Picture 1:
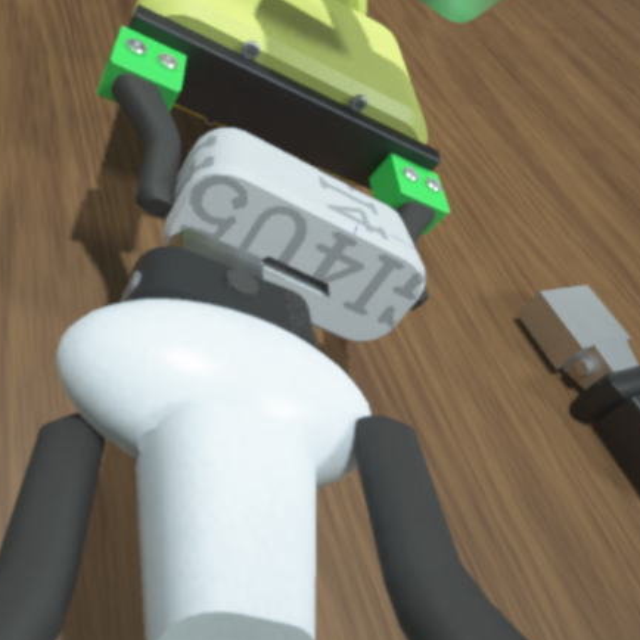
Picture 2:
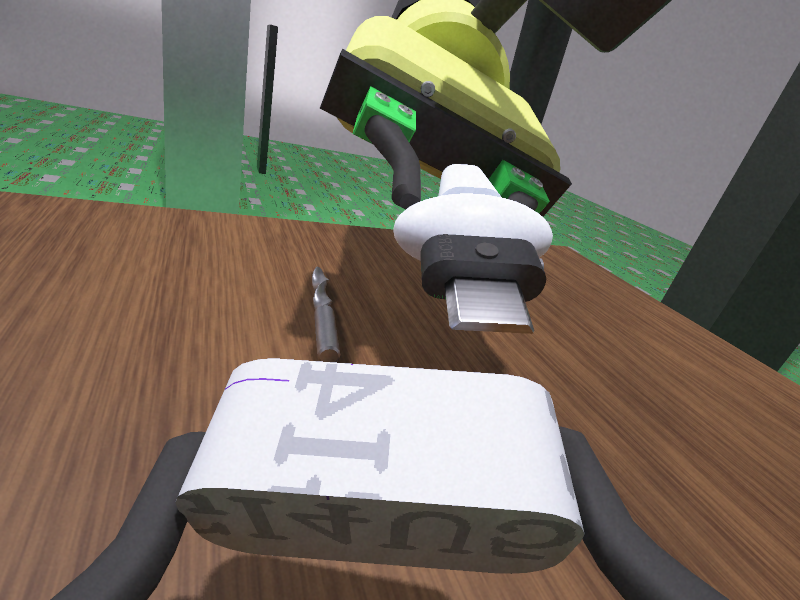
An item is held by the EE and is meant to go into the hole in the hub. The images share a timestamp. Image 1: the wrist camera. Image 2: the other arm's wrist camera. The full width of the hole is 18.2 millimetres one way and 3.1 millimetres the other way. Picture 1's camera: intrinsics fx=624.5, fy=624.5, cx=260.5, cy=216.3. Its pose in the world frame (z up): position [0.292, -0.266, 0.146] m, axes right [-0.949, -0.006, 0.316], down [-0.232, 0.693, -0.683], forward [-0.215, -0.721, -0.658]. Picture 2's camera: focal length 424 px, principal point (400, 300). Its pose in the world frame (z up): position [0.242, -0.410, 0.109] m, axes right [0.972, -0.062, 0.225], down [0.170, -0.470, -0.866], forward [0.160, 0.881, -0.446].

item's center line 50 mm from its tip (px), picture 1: (227, 516)

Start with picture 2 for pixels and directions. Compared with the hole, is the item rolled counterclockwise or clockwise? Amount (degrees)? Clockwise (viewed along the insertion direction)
counterclockwise, 2°
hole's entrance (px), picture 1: (295, 275)

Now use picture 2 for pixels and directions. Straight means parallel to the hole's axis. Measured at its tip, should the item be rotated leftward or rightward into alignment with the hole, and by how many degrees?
Leftward, 3°

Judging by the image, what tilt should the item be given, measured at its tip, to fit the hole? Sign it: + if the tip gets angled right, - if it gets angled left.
-3°
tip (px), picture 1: (221, 247)
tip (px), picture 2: (493, 327)
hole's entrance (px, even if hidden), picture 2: (383, 413)
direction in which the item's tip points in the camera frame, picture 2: [0.00, 0.67, -0.74]
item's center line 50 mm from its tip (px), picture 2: (465, 203)
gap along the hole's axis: 16.8 mm
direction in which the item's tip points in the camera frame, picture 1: [-0.07, -0.50, 0.87]
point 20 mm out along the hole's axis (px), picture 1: (303, 337)

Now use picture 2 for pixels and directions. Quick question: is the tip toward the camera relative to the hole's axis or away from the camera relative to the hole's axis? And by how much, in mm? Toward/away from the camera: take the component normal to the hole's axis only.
toward, 5.3 mm

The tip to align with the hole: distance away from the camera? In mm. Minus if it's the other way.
5.3

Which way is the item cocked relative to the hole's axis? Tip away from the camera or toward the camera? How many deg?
0°

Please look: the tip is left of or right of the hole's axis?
right

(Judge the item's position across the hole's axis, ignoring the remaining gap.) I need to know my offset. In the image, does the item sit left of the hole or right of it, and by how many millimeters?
Right of it, 21.5 mm
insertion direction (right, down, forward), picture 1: [-0.02, -0.47, 0.88]
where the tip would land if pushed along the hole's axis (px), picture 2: (503, 397)
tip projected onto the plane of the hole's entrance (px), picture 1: (223, 203)
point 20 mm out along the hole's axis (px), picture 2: (391, 334)

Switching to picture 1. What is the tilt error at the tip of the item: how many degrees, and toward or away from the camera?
2° toward the camera

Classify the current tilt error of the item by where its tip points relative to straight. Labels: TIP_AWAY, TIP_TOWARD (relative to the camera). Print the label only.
TIP_TOWARD
